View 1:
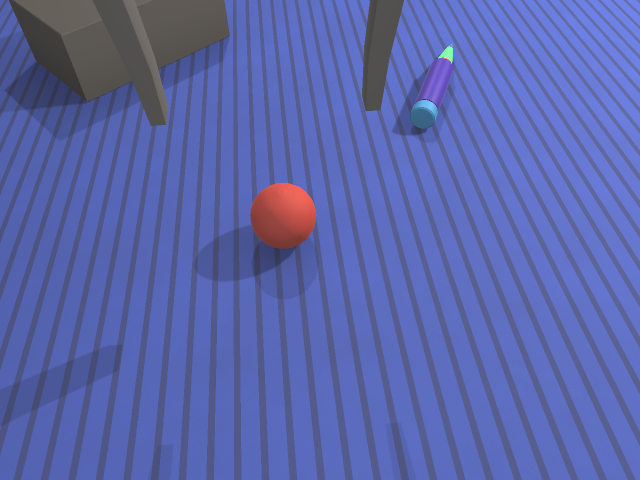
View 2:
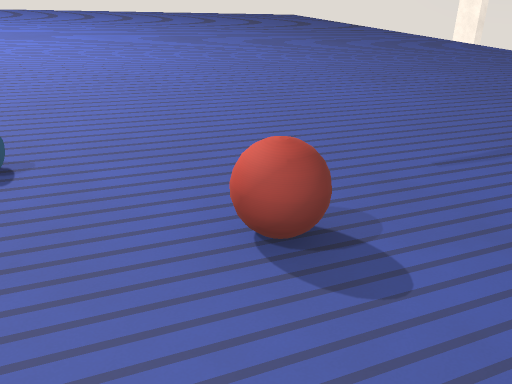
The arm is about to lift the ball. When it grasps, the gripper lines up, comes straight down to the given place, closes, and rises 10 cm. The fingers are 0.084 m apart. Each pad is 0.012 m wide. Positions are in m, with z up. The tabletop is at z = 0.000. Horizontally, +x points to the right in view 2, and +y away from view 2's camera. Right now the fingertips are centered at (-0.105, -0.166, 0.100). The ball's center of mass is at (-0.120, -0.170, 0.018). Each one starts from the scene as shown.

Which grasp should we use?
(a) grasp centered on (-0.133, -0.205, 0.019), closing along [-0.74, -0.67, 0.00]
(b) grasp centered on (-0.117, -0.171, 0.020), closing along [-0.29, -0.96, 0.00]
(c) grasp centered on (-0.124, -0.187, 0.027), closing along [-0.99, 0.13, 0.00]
(b)

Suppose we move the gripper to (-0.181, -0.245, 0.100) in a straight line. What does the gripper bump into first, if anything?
Nothing
